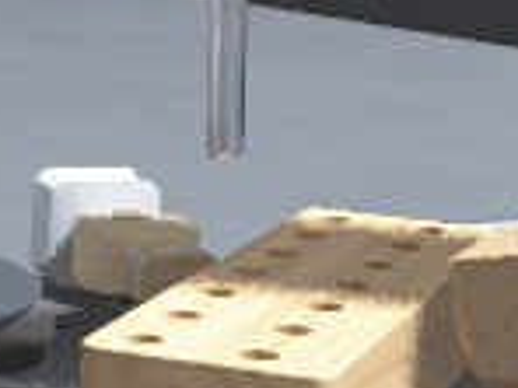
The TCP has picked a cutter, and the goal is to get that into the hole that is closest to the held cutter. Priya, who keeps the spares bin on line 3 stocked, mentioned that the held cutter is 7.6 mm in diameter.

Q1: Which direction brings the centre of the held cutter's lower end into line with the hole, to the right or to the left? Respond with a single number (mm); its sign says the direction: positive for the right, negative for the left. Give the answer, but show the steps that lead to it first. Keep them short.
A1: Bottom at [225, 156], hole at [217, 292]
Gap along the axis ≈ 28.5 mm
Pushed straight in, it lands at [216, 292]
Its miss has a component of 0.7 px to the left
Scale that way ≈ 4.85 px/mm
Offset = 0.7 / 4.85 = 0.1 mm
Answer: 0.1
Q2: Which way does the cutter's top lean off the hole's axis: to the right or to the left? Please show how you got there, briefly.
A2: Bottom at [225, 156]
20 mm back along its center line: [227, 58]
If it were straight, that would be at [231, 59]
The difference has a component of 4.1 px to the left
At about 4.95 px/mm, that's 4.1 / 4.95 = 0.8 mm
Its top leans asin(0.8 / 20) = 2° that way, so its bottom points to the right
Answer: left
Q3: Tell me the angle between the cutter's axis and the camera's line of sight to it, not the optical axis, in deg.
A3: 86
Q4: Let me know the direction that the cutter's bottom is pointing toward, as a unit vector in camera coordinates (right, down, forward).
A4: [-0.02, 0.99, 0.13]
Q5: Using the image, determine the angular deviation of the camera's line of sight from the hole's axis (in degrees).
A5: 77
